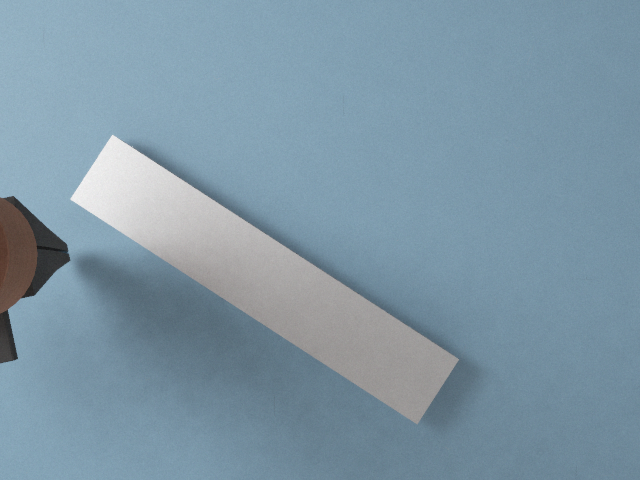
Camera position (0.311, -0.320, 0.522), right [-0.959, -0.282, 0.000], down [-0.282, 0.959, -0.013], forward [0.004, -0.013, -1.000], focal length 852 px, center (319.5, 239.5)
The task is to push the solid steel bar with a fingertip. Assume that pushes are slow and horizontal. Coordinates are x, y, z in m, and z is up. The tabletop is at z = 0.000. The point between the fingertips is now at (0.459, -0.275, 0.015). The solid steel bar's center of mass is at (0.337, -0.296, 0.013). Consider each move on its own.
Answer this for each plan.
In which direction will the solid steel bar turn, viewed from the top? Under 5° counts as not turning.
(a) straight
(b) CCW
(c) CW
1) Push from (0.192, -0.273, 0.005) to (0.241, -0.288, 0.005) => a
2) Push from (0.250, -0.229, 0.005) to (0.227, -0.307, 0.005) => b
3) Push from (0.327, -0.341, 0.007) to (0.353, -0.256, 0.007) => b
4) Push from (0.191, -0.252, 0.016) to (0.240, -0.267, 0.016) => a
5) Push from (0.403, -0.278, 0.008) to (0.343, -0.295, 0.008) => c
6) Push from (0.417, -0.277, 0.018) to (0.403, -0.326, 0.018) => c
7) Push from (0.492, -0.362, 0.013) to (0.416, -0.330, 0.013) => a
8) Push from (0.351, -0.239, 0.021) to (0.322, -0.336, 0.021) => b
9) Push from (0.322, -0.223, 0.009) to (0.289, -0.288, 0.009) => b
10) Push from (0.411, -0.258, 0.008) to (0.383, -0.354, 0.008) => c
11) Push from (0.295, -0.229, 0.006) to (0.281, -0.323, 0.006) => b
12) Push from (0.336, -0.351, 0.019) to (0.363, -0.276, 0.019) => b
